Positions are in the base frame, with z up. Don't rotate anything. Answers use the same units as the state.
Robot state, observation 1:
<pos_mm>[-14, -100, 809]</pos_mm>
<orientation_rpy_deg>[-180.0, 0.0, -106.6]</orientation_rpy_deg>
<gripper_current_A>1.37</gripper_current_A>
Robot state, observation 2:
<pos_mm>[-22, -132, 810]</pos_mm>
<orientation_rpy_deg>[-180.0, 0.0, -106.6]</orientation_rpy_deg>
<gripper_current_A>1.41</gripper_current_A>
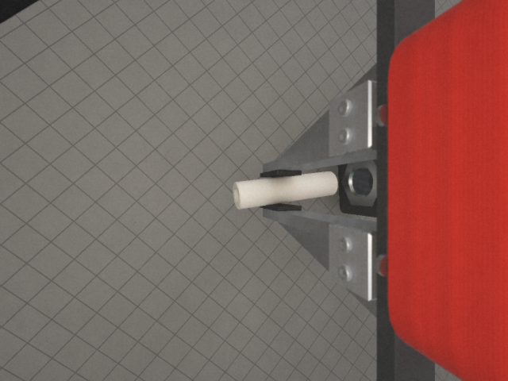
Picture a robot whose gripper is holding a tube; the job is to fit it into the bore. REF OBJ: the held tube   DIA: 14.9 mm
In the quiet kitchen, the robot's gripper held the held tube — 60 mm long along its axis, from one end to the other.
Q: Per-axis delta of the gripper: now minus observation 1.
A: [-8, -32, 1]

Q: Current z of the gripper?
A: 810

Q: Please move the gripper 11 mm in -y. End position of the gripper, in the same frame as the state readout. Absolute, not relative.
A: [-22, -143, 810]
